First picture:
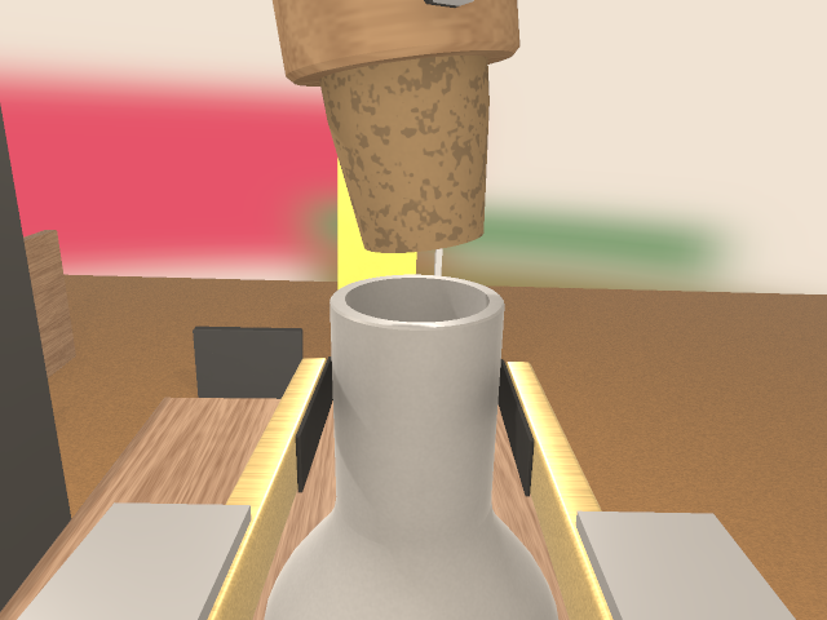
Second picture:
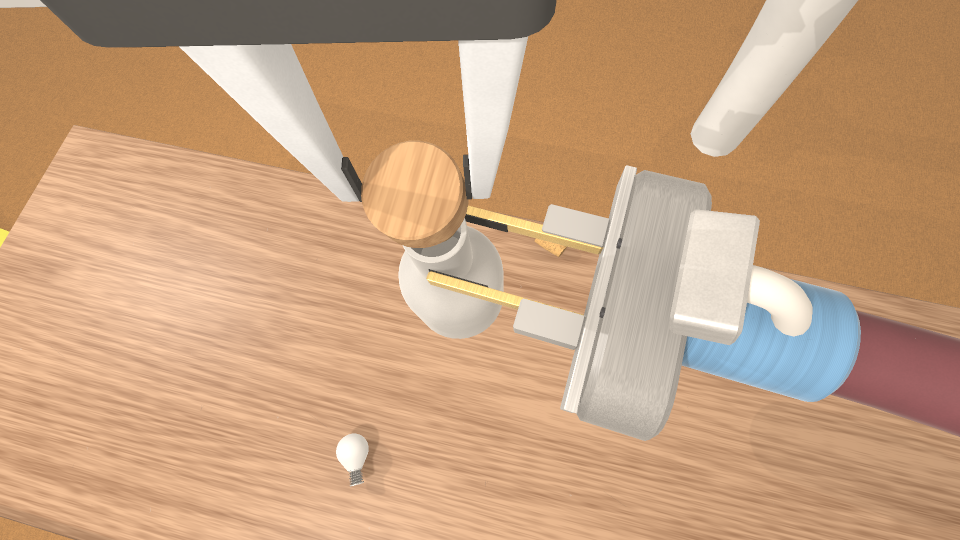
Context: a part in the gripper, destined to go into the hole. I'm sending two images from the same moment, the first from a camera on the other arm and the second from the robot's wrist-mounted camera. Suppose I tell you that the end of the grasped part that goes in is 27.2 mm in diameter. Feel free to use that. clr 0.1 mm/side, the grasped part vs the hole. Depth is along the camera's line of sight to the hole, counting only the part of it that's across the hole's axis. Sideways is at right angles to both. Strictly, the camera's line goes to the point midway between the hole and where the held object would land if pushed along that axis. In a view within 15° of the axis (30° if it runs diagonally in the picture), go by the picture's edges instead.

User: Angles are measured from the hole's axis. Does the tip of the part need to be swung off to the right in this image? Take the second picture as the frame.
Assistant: No.

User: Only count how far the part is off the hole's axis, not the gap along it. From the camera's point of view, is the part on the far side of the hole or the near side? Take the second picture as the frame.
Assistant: The near side

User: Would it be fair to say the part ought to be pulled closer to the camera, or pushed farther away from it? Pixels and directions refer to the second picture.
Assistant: pushed

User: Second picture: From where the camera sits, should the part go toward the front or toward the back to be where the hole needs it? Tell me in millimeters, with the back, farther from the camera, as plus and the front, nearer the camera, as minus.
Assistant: +1.2 mm

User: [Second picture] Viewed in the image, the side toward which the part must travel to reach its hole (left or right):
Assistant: Left

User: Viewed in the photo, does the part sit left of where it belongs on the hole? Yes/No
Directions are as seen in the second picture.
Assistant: No

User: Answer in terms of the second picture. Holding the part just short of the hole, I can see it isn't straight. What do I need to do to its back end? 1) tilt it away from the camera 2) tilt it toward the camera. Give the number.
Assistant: 1

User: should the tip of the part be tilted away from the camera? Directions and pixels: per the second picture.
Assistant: no
